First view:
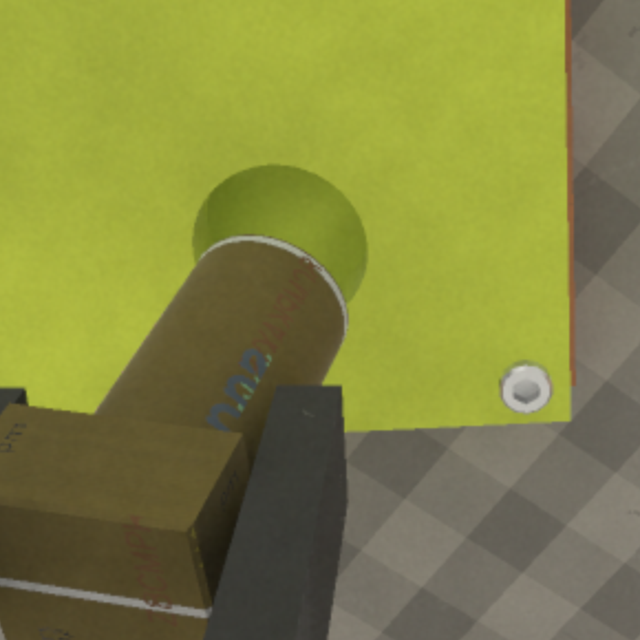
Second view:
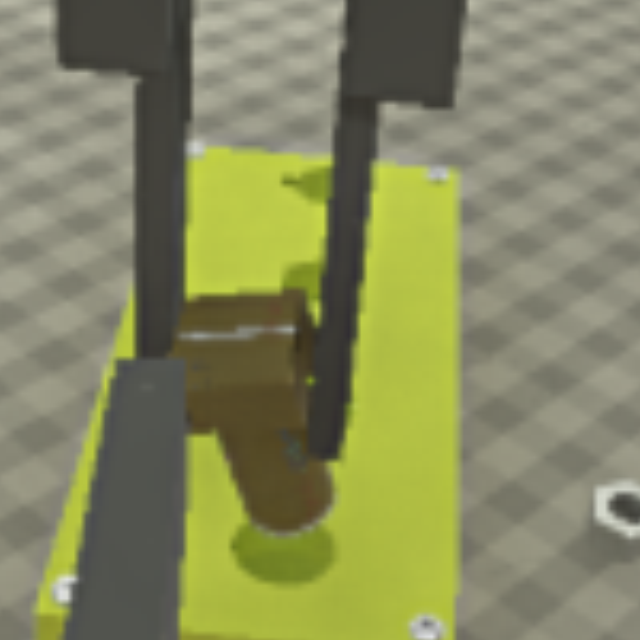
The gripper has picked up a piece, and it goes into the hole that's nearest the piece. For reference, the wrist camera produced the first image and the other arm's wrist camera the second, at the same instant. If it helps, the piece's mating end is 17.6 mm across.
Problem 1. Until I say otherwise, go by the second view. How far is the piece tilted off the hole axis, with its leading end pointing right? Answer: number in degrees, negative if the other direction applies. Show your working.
Leading end at [290, 498]
30 mm back along its center line: [253, 393]
If it were straight, that would be at [300, 370]
The difference has a component of 44.5 px left
At about 5.78 px/mm, that's 44.5 / 5.78 = 7.7 mm
Its back end leans asin(7.7 / 30) = 15° that way, so its leading end points right
=> 15

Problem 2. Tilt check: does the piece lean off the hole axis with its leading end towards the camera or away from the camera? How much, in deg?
11° away

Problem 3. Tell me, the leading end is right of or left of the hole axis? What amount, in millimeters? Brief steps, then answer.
Leading end at [290, 498], hole at [284, 547]
Gap along the axis ≈ 13.9 mm
Pushed straight in, it lands at [285, 551]
Its miss has a component of 1.8 px right
Scale that way ≈ 5.17 px/mm
Offset = 1.8 / 5.17 = 0.3 mm
=> 0.3 mm right
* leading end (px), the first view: [270, 304]
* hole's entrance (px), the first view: [280, 250]
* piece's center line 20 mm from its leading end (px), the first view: [201, 421]
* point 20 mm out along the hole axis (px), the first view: [258, 320]
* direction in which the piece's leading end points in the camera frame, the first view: [0.23, -0.65, 0.72]
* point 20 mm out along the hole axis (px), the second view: [290, 470]
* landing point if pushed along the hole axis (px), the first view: [284, 257]

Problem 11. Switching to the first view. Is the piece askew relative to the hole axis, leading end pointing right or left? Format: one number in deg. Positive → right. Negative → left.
9

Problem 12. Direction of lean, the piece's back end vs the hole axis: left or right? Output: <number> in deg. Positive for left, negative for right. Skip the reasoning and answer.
9
